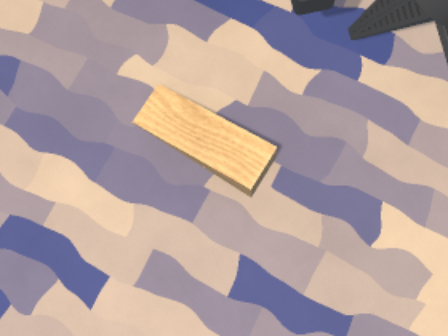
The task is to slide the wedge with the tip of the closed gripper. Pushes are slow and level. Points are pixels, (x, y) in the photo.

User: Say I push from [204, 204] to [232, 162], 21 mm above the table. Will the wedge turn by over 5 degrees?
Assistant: Yes

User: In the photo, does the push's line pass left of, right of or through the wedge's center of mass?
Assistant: Right of it

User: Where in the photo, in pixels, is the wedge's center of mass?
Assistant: [220, 146]
